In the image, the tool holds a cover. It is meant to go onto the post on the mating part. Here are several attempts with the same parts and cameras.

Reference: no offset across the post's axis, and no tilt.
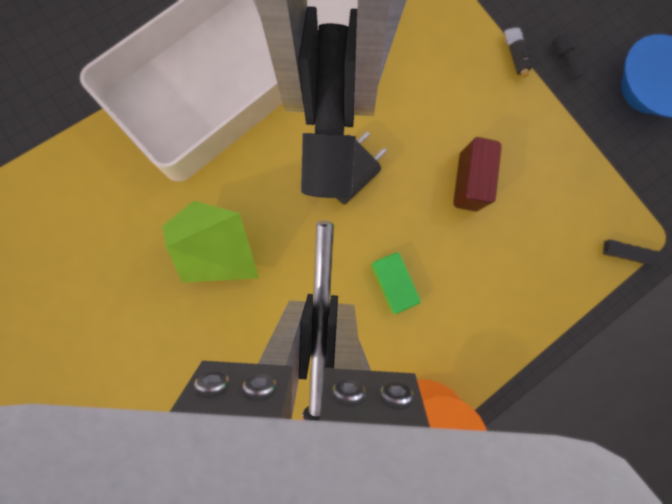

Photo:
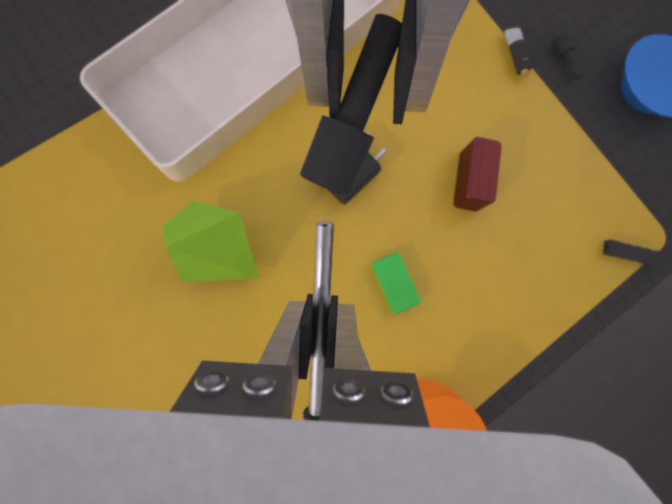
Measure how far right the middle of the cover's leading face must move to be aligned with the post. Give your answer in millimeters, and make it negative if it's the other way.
1
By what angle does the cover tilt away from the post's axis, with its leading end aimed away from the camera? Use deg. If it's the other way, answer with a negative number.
-3
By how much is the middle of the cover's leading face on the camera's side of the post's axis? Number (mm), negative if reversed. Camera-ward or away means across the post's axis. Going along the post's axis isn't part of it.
6
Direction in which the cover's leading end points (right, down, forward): [-0.38, 0.90, 0.21]
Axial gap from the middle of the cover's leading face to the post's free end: 11 mm

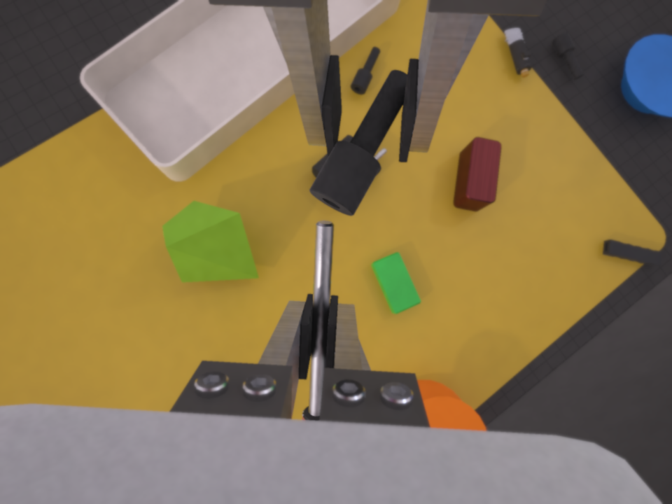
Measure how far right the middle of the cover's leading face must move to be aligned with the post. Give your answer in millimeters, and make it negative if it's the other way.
-1
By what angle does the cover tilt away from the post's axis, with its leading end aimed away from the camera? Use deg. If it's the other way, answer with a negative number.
-21
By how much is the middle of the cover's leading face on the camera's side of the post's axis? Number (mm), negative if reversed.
0
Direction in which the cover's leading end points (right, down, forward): [-0.49, 0.87, -0.08]
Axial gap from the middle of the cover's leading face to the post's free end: 5 mm

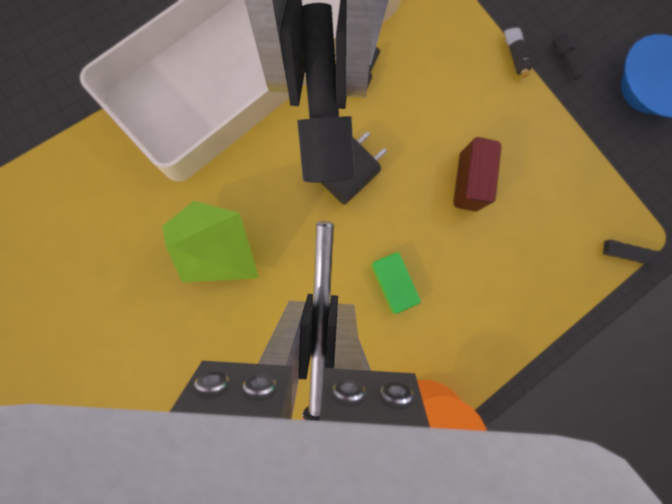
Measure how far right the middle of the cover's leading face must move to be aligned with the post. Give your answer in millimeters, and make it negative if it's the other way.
0
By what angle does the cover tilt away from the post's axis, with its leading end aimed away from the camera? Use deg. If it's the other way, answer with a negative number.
-1
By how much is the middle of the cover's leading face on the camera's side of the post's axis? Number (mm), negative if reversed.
1
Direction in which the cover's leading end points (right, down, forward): [0.07, 0.96, 0.28]
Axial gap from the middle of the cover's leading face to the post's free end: 12 mm
